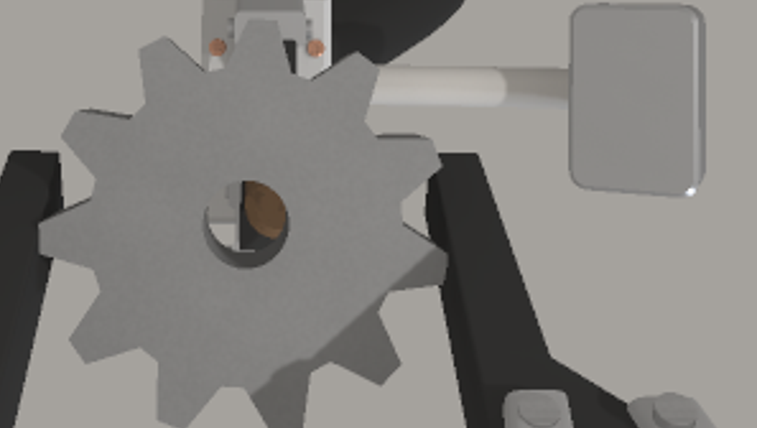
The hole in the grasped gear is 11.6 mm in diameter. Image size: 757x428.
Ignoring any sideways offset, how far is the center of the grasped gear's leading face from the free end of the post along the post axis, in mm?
Unclear from nearly end-on: roughly 5 to 25 mm. A look from the side would settle it.
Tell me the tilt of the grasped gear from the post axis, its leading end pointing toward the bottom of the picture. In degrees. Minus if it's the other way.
5
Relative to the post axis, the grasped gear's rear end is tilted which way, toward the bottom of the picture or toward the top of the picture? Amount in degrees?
Up, 5°
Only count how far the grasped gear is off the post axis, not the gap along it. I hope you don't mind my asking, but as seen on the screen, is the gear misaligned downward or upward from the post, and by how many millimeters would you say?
Upward, 2 mm
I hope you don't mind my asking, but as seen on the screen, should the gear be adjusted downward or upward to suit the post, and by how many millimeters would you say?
Downward, 2 mm
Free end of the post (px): [277, 207]
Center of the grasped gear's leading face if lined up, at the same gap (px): [279, 225]
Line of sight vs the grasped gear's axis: 6°
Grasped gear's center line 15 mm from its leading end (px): [246, 224]
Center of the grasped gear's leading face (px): [246, 212]
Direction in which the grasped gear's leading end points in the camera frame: [-0.03, 0.13, 0.99]
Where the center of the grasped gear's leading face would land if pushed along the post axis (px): [247, 195]
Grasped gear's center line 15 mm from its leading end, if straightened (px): [245, 234]
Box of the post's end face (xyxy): [256, 186, 298, 229]
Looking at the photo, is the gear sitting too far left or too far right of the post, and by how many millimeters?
Too far left, 5 mm
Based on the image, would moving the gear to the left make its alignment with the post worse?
Yes
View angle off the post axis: 11°
